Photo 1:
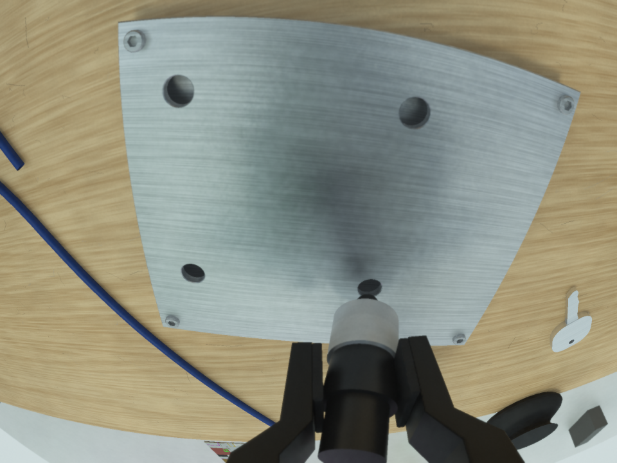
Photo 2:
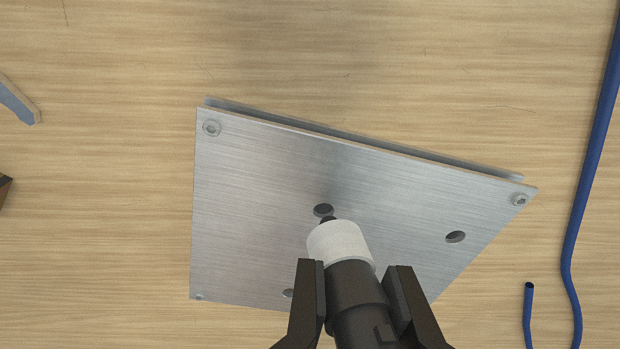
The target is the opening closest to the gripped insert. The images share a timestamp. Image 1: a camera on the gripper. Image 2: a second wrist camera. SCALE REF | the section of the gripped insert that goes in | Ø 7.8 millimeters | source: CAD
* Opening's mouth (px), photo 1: (369, 288)
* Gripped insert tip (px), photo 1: (367, 301)
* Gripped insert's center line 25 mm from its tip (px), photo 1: (362, 364)
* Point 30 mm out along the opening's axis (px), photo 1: (382, 362)
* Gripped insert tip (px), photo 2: (328, 221)
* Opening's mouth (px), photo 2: (323, 211)
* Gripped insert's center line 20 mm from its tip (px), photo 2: (342, 265)
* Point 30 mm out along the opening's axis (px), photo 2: (328, 277)
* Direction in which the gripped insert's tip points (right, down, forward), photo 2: [-0.18, -0.59, 0.79]
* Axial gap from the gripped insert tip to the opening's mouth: 5.6 mm
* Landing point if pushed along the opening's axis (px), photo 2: (327, 211)
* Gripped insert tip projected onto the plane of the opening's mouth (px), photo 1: (365, 289)
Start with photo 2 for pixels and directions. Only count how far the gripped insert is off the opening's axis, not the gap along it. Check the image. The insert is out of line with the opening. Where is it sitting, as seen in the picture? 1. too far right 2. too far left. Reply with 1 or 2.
1
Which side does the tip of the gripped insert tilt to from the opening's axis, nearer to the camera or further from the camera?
Nearer
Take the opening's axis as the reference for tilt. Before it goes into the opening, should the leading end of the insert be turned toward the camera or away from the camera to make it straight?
away
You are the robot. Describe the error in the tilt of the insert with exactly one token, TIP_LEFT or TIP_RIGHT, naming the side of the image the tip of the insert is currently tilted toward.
TIP_LEFT
